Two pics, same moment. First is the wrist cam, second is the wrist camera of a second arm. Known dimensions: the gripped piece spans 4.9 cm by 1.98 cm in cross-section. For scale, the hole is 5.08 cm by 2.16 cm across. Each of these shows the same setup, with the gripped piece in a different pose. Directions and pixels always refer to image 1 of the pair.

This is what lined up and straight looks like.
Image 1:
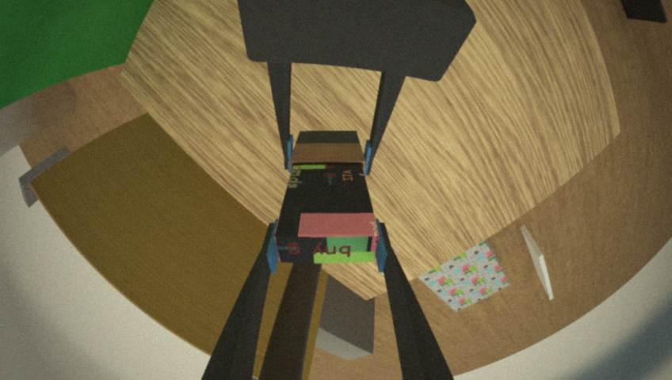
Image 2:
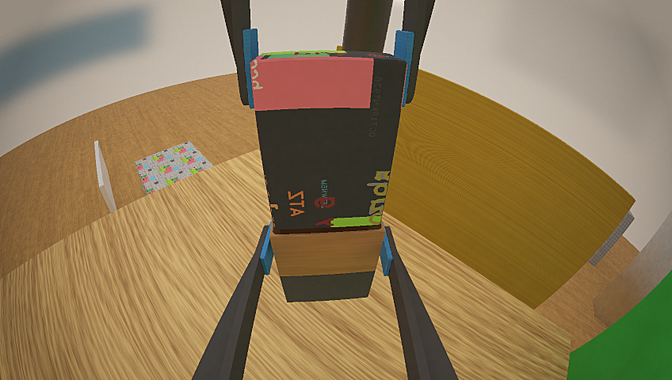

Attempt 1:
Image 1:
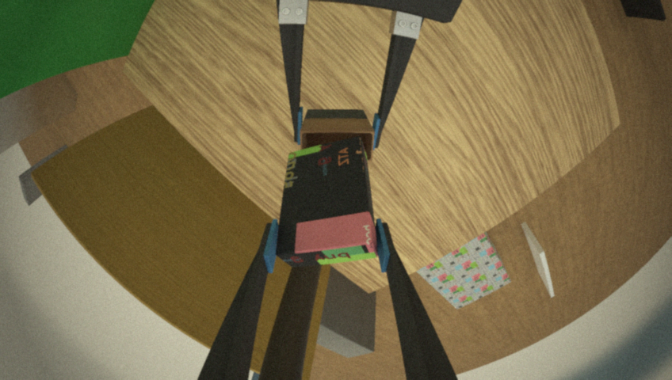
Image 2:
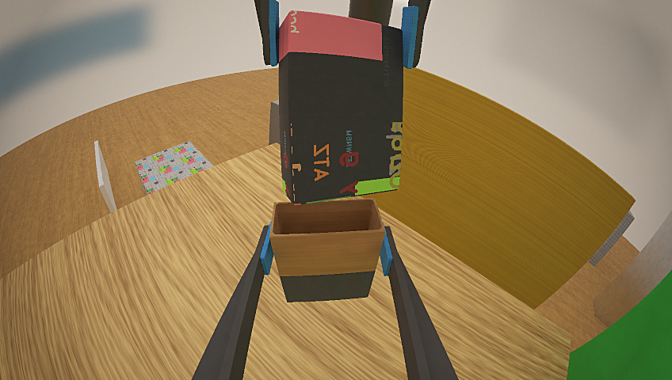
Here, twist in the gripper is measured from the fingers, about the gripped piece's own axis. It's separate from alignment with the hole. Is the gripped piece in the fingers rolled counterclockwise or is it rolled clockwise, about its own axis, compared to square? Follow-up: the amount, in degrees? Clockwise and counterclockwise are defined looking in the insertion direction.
counterclockwise, 18°

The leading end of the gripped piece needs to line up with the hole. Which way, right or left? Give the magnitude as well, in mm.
right, 6.6 mm

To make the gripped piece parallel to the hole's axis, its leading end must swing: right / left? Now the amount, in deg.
left, 1°

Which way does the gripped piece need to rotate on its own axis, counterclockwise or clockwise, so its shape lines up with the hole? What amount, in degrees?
clockwise, 18°

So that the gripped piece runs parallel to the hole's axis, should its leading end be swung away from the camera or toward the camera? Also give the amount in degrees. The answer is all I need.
away, 21°

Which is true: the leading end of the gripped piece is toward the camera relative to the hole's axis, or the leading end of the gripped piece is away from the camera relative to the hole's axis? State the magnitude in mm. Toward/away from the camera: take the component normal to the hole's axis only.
toward, 1.5 mm
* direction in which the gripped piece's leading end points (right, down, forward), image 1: [-0.01, -0.80, 0.60]
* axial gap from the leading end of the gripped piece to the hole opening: 16.2 mm

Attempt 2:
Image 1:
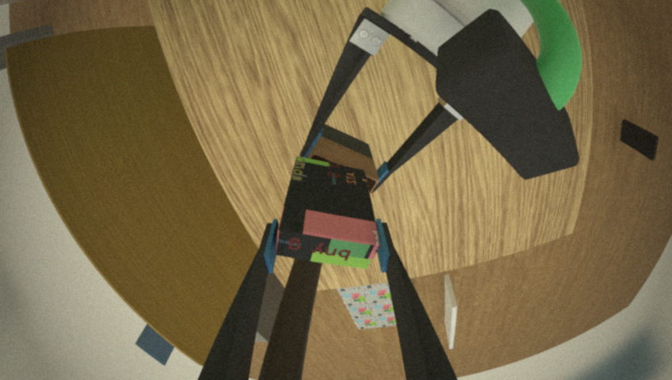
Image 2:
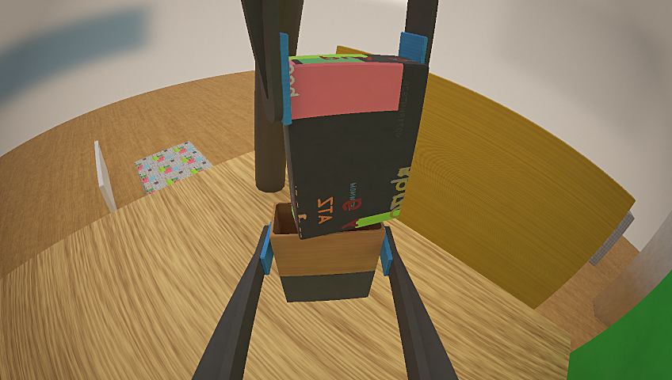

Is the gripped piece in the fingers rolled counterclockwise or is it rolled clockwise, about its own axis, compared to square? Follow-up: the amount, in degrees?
clockwise, 13°

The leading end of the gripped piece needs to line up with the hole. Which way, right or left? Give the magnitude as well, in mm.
right, 8.1 mm

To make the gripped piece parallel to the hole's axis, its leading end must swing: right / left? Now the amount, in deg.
right, 1°

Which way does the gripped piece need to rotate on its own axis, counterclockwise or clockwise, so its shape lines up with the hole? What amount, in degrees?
clockwise, 12°

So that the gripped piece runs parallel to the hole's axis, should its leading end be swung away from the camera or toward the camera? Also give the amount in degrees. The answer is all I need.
0°

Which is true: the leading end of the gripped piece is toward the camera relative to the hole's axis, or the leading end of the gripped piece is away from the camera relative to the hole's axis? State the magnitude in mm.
toward, 4.5 mm
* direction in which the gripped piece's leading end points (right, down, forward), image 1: [-0.01, -0.56, 0.83]
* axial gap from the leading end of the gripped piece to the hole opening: 0.4 mm

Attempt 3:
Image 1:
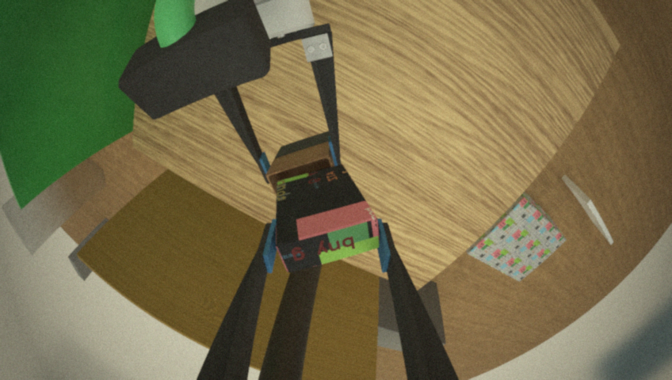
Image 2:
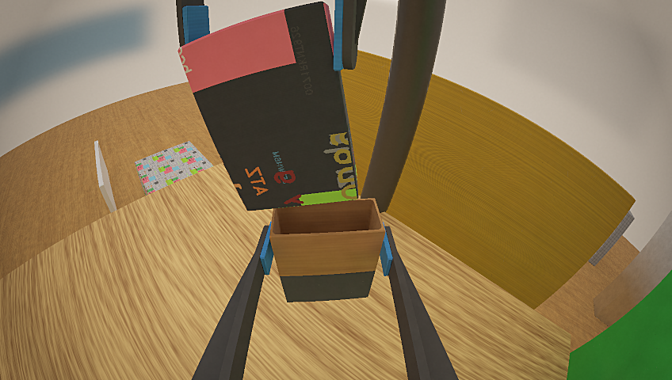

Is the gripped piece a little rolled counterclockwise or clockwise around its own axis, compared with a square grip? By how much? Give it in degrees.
counterclockwise, 11°

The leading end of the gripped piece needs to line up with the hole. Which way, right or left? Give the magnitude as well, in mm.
left, 9.2 mm

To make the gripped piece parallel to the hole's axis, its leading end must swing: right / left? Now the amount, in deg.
right, 10°

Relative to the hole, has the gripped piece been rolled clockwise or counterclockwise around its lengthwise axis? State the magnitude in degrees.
clockwise, 7°

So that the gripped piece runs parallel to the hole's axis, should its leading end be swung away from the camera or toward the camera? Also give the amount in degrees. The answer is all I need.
toward, 6°

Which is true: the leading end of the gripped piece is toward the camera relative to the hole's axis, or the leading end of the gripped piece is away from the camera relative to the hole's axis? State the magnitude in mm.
toward, 5.6 mm
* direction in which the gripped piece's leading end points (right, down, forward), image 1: [-0.20, -0.44, 0.88]
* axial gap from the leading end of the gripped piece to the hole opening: 15.7 mm
